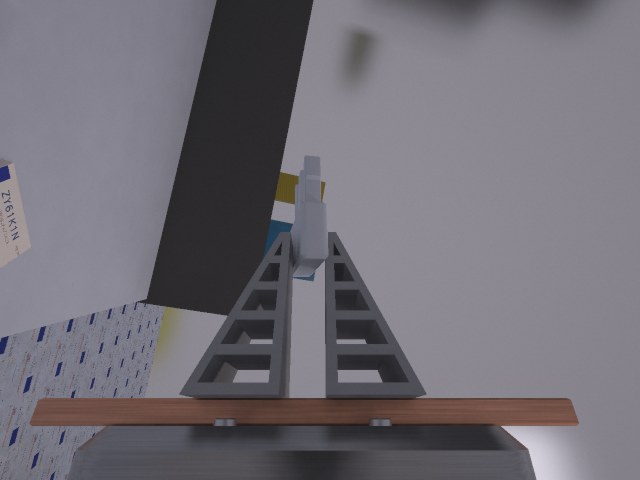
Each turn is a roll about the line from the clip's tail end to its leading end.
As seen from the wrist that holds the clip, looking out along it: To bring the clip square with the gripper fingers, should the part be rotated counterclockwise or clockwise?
Counterclockwise

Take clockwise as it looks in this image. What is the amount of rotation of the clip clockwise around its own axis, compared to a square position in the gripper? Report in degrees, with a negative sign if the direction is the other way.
+12

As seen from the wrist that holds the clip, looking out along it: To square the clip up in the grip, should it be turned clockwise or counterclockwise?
Counterclockwise

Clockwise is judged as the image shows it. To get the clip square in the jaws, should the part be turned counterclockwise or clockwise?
Counterclockwise
